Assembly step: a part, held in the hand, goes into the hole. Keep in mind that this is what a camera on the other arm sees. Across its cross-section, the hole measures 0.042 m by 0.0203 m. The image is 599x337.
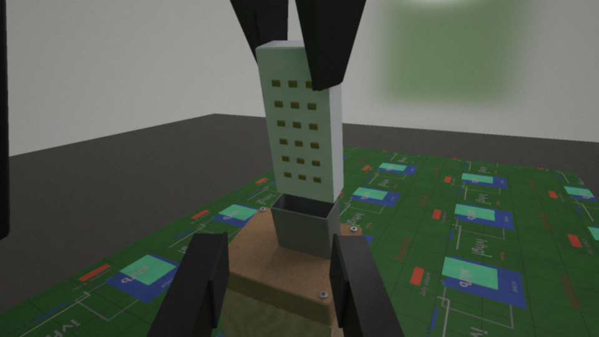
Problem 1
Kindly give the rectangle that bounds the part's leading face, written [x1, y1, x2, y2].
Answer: [279, 178, 342, 203]
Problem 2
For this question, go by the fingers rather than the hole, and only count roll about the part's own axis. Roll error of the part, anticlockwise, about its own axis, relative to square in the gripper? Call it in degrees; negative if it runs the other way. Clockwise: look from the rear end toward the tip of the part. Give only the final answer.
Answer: 28
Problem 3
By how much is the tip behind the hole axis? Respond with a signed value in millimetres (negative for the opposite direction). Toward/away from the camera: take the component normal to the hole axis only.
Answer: -0.8
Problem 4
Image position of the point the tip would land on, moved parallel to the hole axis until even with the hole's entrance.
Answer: (312, 203)
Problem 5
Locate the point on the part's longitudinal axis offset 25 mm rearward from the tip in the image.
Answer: (307, 158)
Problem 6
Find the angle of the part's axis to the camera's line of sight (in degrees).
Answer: 55
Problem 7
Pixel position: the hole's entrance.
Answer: (303, 203)
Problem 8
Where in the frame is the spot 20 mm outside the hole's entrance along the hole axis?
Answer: (300, 180)
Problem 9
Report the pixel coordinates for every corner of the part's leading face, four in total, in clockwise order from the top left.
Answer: (290, 178), (342, 188), (333, 203), (279, 192)
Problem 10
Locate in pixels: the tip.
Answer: (310, 190)
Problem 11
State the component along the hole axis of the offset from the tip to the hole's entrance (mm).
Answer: 11.2
